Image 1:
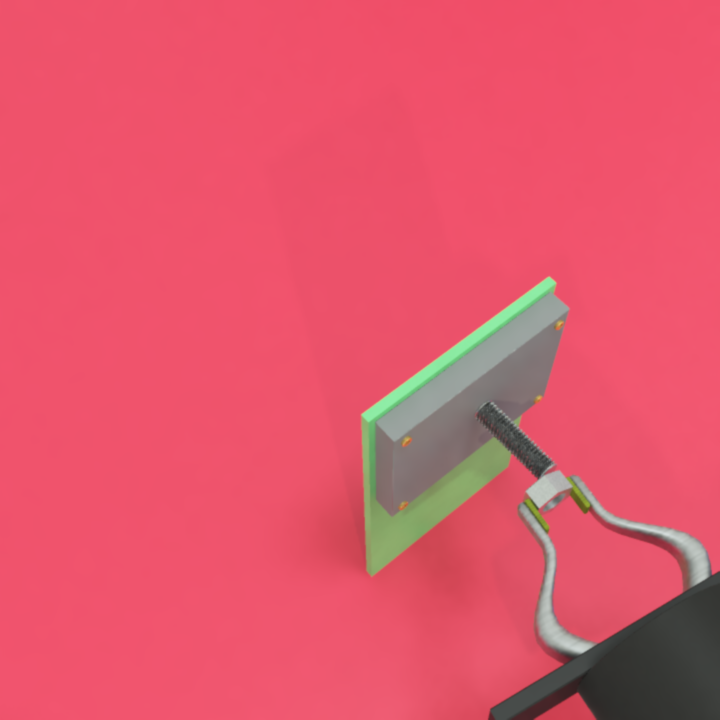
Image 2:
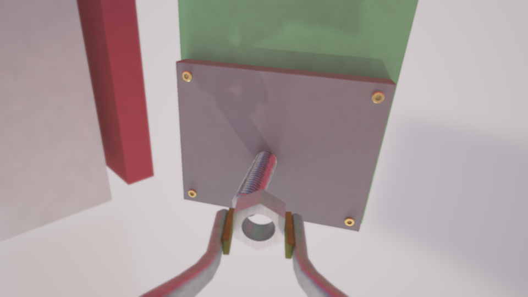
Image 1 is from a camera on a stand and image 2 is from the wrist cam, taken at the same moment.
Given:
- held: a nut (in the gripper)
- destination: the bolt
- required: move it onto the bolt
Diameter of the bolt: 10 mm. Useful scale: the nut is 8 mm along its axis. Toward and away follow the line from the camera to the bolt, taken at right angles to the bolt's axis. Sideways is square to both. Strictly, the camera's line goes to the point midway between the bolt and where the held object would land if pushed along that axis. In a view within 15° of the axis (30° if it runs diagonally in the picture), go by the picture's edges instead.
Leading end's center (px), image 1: (540, 485)
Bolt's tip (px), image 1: (548, 473)
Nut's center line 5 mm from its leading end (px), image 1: (548, 495)
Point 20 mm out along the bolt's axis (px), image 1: (586, 510)
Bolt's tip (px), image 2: (245, 206)
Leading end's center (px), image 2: (260, 211)
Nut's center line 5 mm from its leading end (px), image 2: (259, 221)
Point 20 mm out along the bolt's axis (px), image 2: (226, 246)
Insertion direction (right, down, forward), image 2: [0.21, -0.39, 0.89]
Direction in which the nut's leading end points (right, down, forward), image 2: [0.09, -0.41, 0.91]
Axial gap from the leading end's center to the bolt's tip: 1.4 mm
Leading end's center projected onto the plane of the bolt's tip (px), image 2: (261, 209)
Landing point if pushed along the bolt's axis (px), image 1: (537, 482)
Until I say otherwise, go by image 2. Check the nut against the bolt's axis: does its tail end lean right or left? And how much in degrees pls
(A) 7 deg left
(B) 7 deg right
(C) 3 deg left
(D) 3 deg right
B
